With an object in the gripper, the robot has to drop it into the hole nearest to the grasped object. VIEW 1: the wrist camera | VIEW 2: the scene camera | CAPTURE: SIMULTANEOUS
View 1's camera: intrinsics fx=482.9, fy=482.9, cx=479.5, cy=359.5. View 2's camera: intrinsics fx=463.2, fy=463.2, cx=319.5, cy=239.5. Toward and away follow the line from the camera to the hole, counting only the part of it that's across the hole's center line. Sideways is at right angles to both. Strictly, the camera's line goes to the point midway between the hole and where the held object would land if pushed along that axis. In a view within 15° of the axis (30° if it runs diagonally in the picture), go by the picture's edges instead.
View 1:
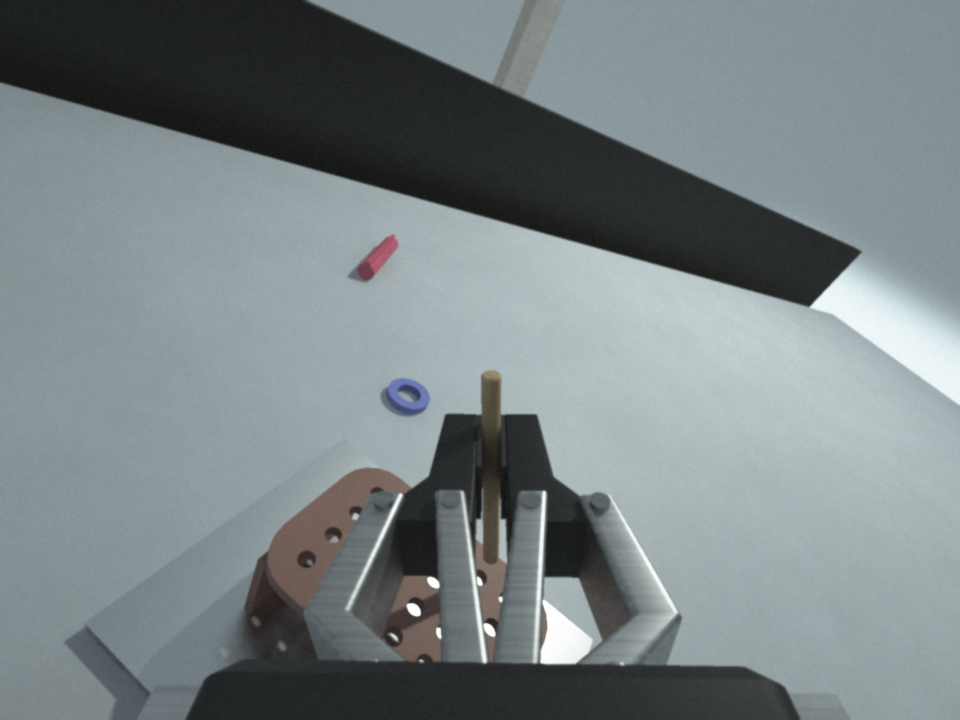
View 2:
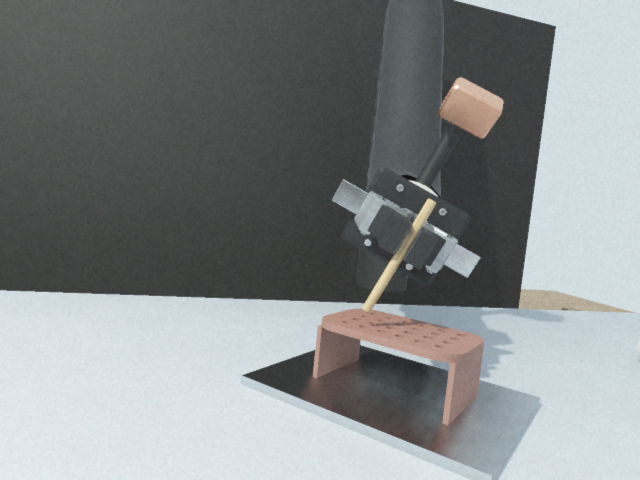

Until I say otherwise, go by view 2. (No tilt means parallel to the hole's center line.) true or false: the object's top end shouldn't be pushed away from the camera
false
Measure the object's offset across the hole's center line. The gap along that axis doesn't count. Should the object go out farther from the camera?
Yes
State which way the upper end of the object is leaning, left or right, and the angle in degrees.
Right, 24 degrees
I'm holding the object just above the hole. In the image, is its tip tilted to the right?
No
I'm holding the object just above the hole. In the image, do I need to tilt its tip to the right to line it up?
Yes
